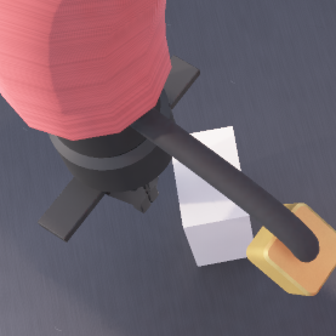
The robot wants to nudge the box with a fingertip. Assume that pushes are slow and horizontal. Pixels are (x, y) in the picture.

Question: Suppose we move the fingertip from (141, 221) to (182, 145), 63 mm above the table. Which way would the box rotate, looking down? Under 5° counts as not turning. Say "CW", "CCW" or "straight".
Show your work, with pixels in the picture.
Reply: In the picture, it goes mostly up.
The center of mass is at (214, 198). Projected to the push's height, it's at (210, 183).
The push's line passes left of the center of mass.
Pushing up, left of the center of mass, turns it clockwise.
Answer: CW
